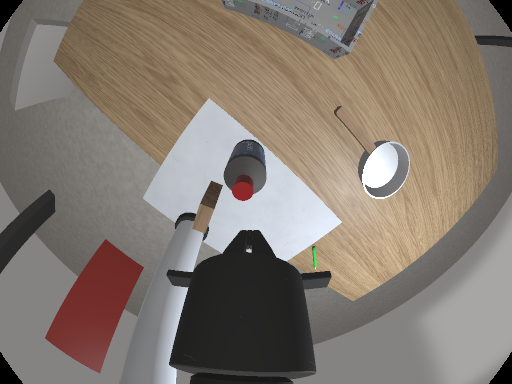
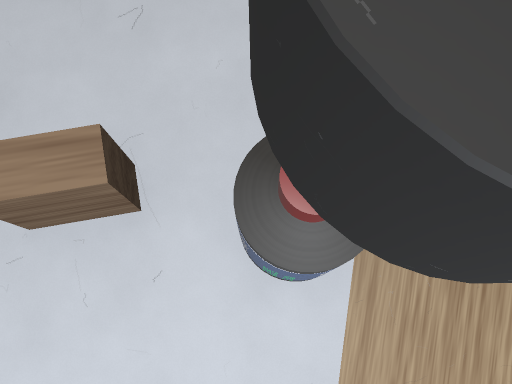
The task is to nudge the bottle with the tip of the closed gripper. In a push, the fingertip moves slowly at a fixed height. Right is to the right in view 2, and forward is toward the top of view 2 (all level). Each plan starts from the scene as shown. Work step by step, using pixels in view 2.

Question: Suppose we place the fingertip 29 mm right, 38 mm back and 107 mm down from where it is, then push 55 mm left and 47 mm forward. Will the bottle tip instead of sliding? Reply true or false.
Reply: Center of mass: (301, 210)
Path: (422, 300) to (281, 182)
The push is 130 mm up, and the edge of the base is 33 mm past the center of mass.
Tipping takes table friction over about 0.3, and most tables have more.
Answer: true

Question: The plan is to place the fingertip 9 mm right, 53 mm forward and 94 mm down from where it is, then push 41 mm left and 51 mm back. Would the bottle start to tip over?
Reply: Center of mass: (301, 210)
Path: (371, 66) to (266, 196)
The push is 144 mm up, and the edge of the base is 33 mm past the center of mass.
Tipping takes table friction over about 0.2, and most tables have more.
Answer: Yes.
